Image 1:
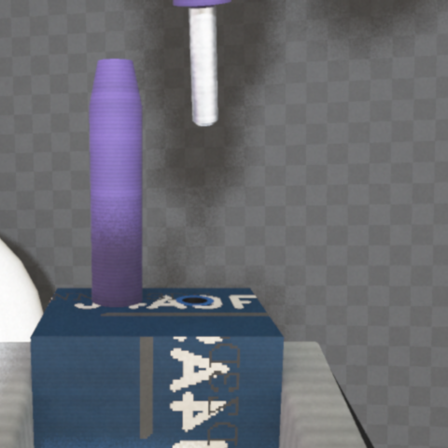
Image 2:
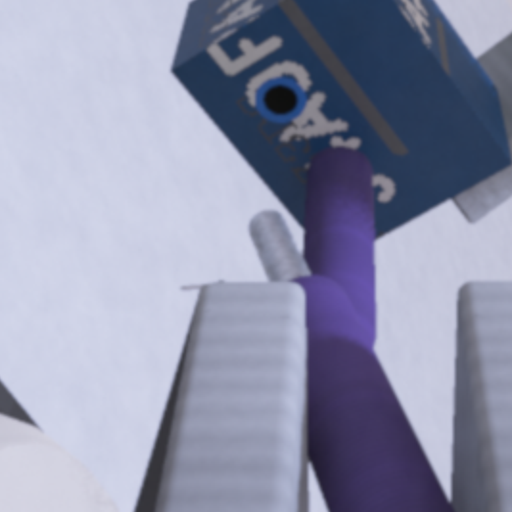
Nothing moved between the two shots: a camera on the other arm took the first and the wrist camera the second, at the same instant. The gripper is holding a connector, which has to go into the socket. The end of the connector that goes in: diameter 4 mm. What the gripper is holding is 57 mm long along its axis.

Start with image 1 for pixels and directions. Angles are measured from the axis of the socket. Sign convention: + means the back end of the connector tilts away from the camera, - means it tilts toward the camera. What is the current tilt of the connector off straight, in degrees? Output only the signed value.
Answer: -16
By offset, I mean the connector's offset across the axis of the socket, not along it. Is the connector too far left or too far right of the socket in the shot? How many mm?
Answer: Right, 1.2 mm
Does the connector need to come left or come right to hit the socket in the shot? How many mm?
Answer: Left, 1.2 mm
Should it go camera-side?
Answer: No.
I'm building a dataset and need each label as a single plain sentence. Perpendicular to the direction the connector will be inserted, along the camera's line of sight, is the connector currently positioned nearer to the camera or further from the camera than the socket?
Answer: It is positioned nearer to the camera.
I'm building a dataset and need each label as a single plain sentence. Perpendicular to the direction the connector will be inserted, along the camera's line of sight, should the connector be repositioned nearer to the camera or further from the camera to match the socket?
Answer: It should be repositioned further from the camera.
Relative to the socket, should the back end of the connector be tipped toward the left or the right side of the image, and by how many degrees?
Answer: Toward the right side, 3 degrees
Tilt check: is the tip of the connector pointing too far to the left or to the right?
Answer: right
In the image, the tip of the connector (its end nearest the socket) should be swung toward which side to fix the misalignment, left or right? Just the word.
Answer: left
